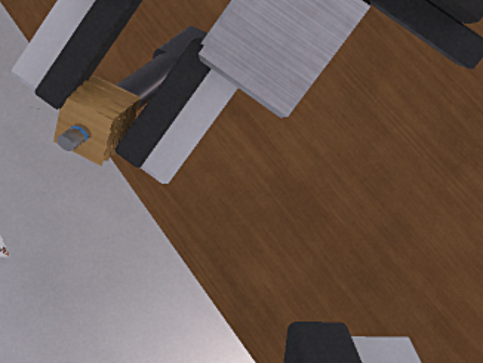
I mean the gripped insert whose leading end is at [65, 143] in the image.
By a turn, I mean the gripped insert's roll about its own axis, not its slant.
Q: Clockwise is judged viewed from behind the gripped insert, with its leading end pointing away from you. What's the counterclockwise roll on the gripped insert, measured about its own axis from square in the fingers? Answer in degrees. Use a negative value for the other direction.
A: -17
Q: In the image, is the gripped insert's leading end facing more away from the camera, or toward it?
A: Toward
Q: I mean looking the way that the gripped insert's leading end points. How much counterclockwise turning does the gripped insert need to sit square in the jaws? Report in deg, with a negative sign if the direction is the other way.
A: 17
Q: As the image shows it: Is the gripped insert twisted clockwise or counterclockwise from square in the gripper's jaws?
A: Counterclockwise
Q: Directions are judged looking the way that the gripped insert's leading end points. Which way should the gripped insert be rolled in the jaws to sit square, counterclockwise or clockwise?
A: Counterclockwise
